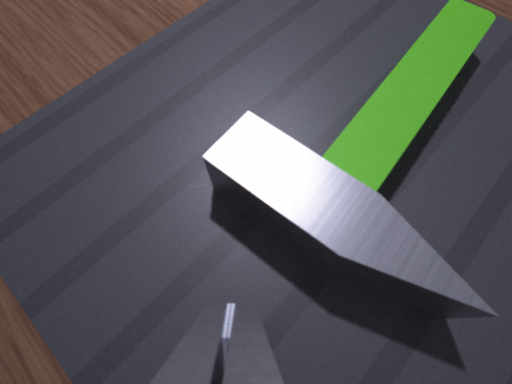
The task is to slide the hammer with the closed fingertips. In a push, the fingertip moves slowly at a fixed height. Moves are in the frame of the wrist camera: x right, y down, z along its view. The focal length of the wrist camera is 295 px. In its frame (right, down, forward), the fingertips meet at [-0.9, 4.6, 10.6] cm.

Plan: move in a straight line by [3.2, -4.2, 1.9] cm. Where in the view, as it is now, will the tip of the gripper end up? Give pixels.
[311, 201]

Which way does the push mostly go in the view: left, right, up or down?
up

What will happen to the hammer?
It slides along with almost no turn.

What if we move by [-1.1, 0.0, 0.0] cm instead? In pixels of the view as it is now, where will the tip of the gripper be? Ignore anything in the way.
[201, 320]

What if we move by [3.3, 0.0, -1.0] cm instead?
[332, 334]
